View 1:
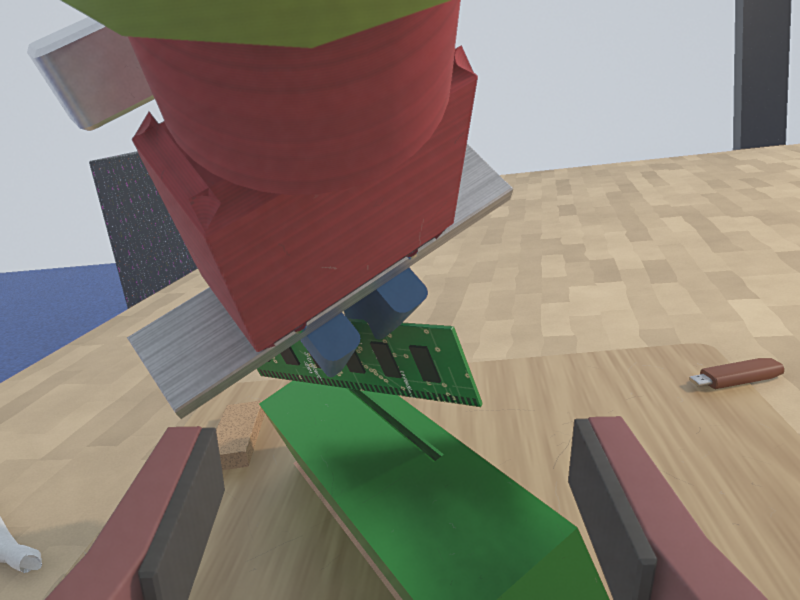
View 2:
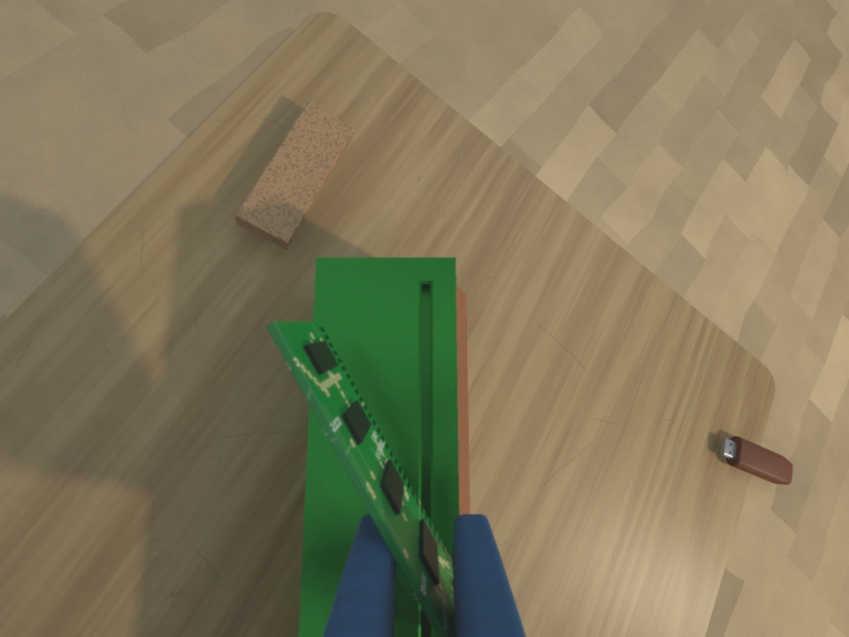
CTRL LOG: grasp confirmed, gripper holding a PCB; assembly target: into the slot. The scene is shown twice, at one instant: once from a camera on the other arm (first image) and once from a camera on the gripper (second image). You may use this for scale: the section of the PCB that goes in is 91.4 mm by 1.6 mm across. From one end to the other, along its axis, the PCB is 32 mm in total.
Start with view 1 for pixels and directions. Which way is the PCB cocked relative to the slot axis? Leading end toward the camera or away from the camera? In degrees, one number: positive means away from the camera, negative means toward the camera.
10
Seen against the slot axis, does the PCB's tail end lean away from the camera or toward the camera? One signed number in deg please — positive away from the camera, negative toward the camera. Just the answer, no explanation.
-10
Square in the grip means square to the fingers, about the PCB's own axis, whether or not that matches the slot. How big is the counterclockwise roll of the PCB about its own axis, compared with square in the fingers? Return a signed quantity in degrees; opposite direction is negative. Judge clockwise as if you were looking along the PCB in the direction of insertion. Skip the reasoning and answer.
29
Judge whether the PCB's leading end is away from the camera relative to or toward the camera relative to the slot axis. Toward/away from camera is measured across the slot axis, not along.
Toward
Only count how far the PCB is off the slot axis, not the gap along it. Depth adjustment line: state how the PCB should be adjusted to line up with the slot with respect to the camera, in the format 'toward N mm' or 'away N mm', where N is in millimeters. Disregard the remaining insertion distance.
away 9 mm
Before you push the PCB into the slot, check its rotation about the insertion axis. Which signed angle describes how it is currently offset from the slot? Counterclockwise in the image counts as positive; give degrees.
+29°
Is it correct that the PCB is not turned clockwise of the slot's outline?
Yes
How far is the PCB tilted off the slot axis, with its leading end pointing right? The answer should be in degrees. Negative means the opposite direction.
-2
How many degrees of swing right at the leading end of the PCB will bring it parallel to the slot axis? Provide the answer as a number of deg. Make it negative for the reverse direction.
2
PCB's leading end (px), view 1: x=360, y=388
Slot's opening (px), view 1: x=373, y=404
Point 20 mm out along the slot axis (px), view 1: x=348, y=360
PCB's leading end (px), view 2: x=413, y=497
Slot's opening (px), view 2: x=425, y=454
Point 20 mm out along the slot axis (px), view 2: x=426, y=465
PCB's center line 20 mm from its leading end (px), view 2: x=411, y=540
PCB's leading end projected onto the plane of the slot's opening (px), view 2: x=415, y=487
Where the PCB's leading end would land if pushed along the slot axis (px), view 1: x=376, y=417
